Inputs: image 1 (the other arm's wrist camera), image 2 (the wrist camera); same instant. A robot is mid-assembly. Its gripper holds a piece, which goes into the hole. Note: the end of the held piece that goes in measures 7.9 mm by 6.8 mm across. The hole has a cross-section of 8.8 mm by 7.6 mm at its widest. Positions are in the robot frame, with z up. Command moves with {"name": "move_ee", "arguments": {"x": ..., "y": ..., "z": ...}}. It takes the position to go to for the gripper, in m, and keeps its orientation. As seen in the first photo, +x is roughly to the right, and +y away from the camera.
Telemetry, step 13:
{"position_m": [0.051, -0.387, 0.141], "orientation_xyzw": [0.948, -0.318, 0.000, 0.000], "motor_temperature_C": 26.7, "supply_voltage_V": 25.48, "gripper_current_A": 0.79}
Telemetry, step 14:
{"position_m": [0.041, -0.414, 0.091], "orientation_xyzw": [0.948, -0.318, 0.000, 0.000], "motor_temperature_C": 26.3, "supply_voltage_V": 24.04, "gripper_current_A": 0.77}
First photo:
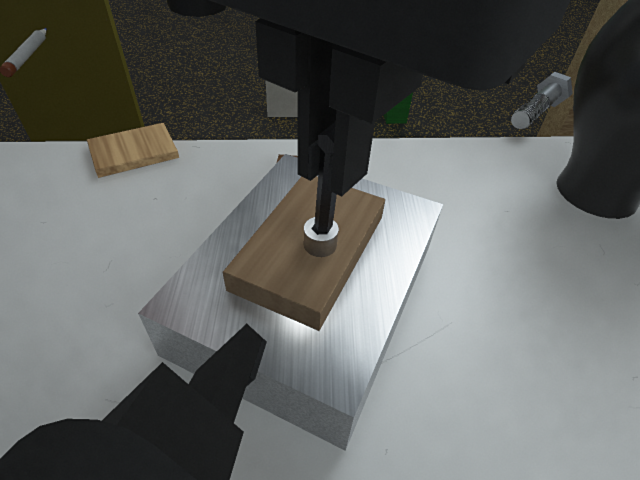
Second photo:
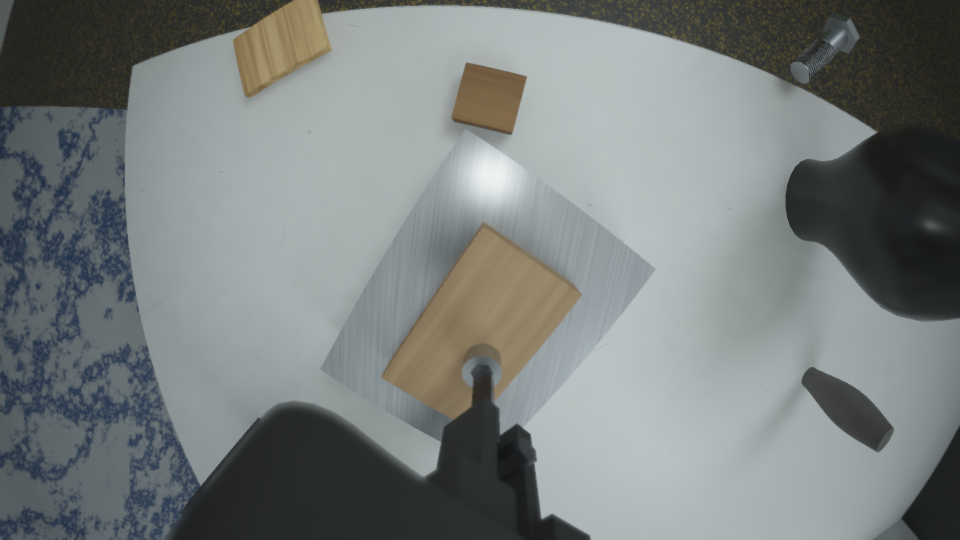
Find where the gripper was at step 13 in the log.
[0.051, -0.387, 0.141]
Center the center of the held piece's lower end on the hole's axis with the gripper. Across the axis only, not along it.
{"name": "move_ee", "arguments": {"x": 0.040, "y": -0.414, "z": 0.091}}
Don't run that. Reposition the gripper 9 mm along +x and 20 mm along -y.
{"name": "move_ee", "arguments": {"x": 0.050, "y": -0.434, "z": 0.091}}
